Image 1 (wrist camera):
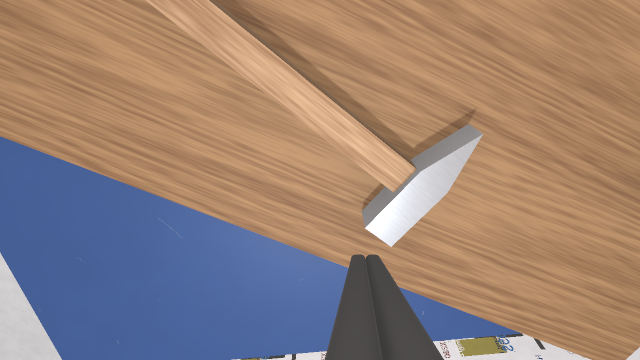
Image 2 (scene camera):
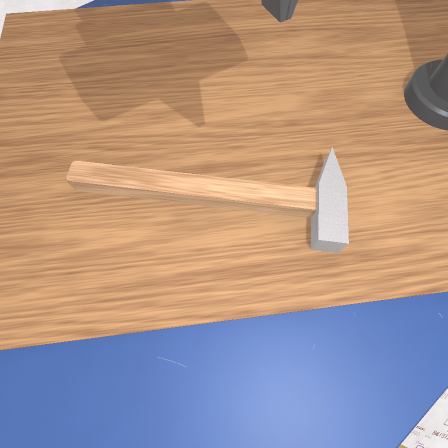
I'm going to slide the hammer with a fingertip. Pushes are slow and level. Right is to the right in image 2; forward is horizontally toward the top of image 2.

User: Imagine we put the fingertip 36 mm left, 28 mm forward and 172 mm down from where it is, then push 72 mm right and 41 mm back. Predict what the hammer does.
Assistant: It slides, and turns counterclockwise by about 30° (seen from above).
